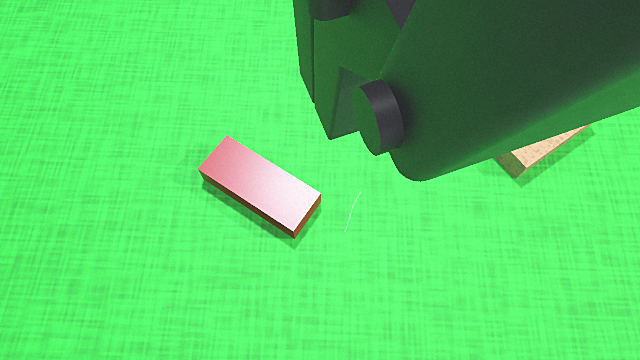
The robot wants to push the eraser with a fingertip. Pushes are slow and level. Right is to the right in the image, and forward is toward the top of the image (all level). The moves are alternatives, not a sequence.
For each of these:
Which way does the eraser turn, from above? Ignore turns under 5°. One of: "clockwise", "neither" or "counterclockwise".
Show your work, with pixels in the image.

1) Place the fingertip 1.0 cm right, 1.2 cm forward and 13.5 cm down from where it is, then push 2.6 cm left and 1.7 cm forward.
Center of mass: (260, 186)
Path: (361, 250) to (300, 211)
The line of the push goes through the center of mass.
That leaves almost no lever to turn it.
Answer: neither

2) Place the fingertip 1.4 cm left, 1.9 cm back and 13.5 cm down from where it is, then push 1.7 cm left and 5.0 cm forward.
Center of mass: (260, 186)
Path: (304, 326) to (268, 207)
Looking along the push, its line passes 0.1 cm right of the center of mass.
The fingertip meets that side 52° from head-on, so it slides along it, and the force ends up right of the center of mass.
That turns it counterclockwise.
Answer: counterclockwise

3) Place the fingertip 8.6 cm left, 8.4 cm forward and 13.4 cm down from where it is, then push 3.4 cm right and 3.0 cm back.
Center of mass: (260, 186)
Path: (160, 105) to (225, 161)
Looking along the push, its line passes 0.2 cm right of the center of mass.
That leaves almost no lever to turn it.
Answer: neither

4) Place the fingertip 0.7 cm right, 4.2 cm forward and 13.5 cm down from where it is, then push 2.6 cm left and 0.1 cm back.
Center of mass: (260, 186)
Path: (352, 185) to (294, 186)
The line of the push goes through the center of mass.
The fingertip meets that side 54° from head-on, so it slides along it, and the force ends up left of the center of mass.
That turns it clockwise.
Answer: clockwise

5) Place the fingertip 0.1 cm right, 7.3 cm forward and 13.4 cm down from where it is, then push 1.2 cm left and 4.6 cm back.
Center of mass: (260, 186)
Path: (338, 125) to (313, 217)
Looking along the push, its line passes 2.7 cm left of the center of mass.
Pushing on the left turns it clockwise.
Answer: clockwise

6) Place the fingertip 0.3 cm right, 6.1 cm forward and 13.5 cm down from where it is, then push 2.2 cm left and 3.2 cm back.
Center of mass: (260, 186)
Path: (344, 148) to (296, 214)
Looking along the push, its line passes 2.1 cm left of the center of mass.
Pushing on the left turns it clockwise.
Answer: clockwise

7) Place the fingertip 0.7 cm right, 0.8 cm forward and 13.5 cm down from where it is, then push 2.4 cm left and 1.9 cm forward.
Center of mass: (260, 186)
Path: (355, 260) to (299, 216)
The line of the push goes through the center of mass.
That leaves almost no lever to turn it.
Answer: neither
